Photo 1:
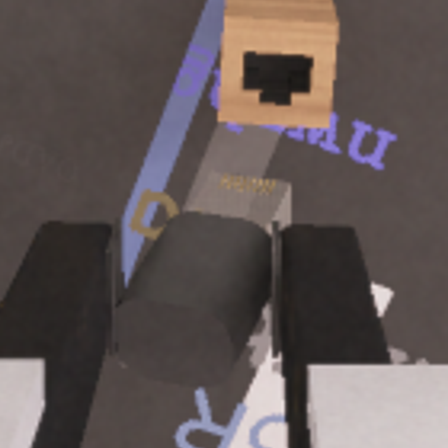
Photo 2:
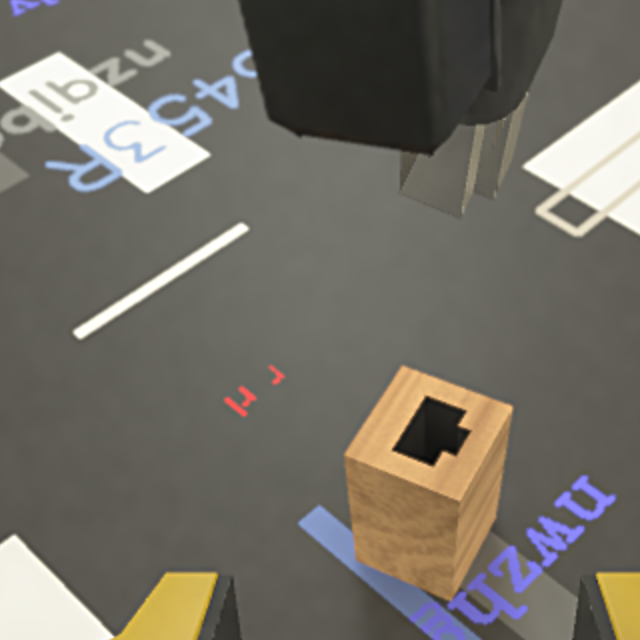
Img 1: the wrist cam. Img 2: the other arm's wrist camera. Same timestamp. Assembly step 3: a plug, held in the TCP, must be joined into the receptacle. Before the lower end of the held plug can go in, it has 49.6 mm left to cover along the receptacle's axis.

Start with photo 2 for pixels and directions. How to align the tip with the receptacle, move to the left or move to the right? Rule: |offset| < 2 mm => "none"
none
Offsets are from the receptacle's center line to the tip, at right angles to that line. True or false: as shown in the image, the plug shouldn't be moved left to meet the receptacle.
False
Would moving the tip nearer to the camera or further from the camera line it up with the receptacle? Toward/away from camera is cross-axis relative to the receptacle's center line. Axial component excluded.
further
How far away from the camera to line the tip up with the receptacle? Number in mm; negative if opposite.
5.6
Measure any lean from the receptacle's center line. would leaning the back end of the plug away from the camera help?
yes
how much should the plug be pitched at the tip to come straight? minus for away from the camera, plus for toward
+18°
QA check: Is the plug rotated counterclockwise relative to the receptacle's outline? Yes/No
Yes
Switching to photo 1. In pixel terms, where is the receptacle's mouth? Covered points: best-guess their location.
[277, 73]
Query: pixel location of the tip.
[252, 196]
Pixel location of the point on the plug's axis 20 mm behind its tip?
[209, 273]
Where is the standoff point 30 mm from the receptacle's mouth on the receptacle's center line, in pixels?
[282, 129]
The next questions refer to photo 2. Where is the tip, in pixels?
[452, 160]
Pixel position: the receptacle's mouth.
[429, 430]
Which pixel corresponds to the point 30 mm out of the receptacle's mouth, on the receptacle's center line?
[434, 275]
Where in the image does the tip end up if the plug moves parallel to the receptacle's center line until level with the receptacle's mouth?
[438, 459]
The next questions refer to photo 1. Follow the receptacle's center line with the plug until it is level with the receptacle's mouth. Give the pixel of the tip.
[250, 91]
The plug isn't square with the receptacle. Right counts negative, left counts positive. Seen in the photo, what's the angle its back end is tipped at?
17°
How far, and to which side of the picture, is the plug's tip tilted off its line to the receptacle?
17° to the right
